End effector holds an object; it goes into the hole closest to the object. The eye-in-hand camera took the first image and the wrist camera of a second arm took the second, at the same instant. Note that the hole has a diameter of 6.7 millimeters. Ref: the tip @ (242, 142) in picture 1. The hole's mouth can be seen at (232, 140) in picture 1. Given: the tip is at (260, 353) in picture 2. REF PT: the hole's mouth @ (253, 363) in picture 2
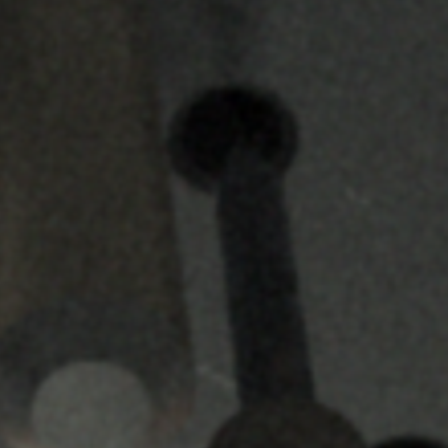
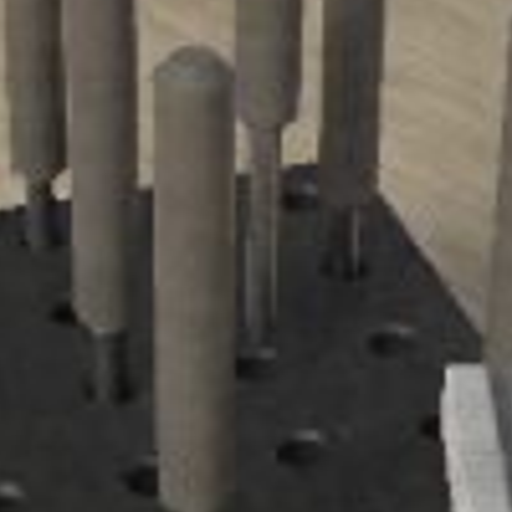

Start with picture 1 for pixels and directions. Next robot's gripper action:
It's lined up and straight, so push it straight in.
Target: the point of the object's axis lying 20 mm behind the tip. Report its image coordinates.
(263, 300)
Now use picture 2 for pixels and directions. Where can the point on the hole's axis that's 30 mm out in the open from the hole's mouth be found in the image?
(256, 178)
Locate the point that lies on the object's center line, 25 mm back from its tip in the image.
(264, 197)
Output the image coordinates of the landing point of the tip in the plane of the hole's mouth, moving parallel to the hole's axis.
(260, 363)
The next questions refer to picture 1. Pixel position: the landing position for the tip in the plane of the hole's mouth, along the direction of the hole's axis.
(240, 130)
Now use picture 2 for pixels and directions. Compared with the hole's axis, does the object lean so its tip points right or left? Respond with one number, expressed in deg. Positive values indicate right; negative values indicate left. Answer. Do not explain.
0
